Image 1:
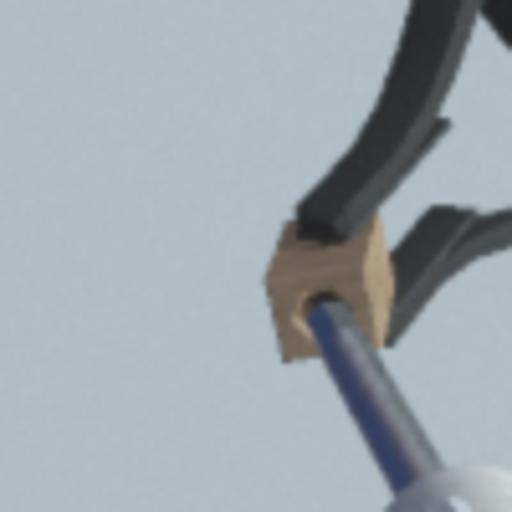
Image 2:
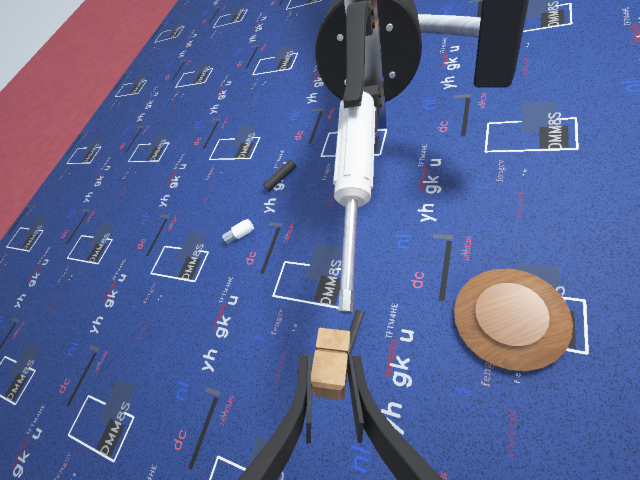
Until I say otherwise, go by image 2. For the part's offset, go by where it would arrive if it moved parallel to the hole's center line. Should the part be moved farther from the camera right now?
Yes

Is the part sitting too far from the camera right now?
No

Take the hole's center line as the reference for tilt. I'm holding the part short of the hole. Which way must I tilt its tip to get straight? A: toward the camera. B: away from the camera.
A

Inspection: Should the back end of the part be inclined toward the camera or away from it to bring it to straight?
The back end should be inclined 19° away from the camera.

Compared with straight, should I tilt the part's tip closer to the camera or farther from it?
Closer to the camera.

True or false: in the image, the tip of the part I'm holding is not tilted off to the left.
True

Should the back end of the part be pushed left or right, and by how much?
Right, 3°

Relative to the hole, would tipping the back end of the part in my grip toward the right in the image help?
Yes

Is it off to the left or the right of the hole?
right

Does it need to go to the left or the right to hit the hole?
left
